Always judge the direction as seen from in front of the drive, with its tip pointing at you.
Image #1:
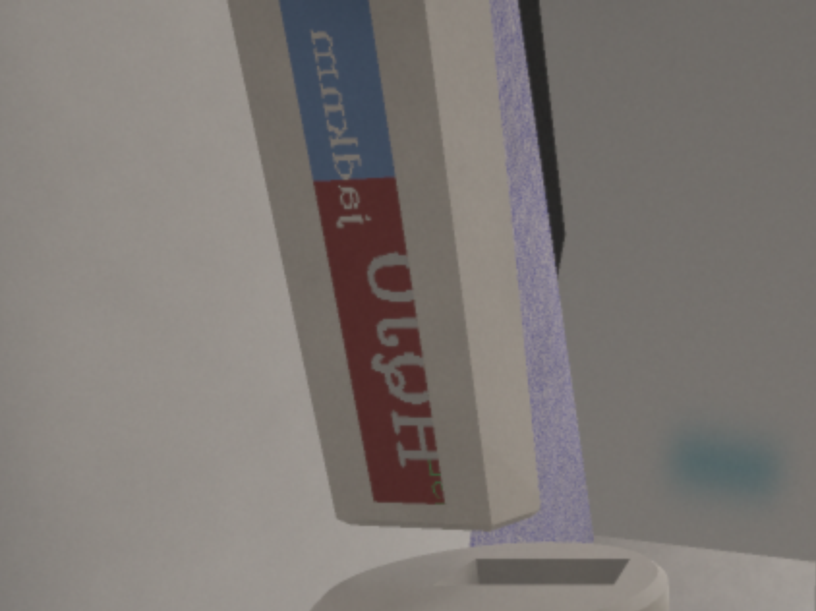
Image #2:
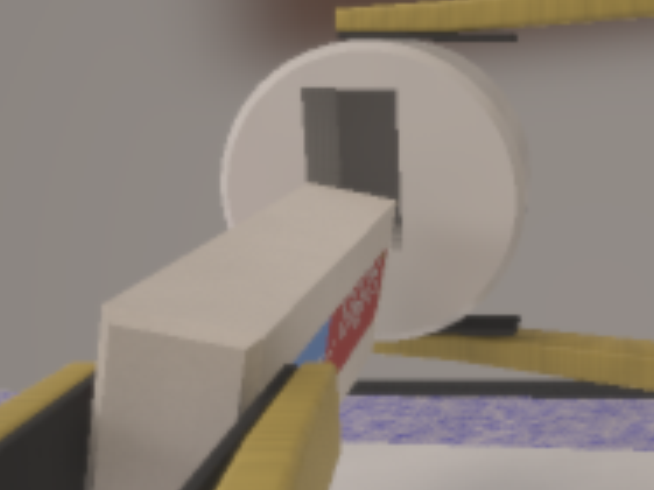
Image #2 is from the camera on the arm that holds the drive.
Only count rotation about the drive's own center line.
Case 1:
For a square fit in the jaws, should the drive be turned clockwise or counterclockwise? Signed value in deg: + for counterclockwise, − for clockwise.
-11
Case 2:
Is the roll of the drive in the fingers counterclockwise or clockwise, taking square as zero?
counterclockwise
